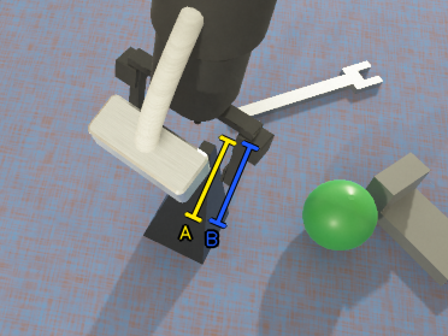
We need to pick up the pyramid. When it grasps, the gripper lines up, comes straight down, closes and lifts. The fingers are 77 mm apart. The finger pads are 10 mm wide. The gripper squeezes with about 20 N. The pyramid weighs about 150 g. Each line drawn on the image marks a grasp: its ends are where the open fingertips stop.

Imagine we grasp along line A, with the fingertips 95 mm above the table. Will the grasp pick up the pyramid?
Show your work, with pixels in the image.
Open fingertips: [193, 217] and [227, 140]
Way in: clear.
The fingers overlap it by 25 mm from their tips.
Width at the pads: 20 mm
Once gripped, the pads press on it about 10° from head-on.
Weight: about 150 g
Center of mass: [191, 204], 7 mm horizontally from the middle of where it's gripped
The pads can hold that.
Answer: Yes.
